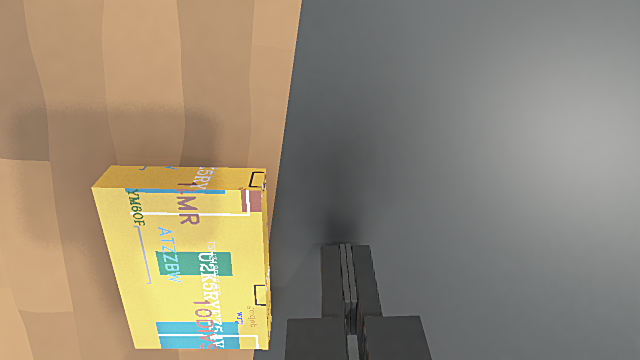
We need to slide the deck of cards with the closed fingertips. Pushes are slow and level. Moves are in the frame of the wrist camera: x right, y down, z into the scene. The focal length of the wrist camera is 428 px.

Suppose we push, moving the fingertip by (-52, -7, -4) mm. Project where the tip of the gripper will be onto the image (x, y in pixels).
(217, 245)

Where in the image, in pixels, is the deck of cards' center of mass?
(195, 264)

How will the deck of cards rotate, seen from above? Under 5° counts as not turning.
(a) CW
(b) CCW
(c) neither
b

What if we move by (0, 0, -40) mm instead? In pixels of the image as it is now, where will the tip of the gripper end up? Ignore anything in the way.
(351, 282)

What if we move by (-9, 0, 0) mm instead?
(324, 259)
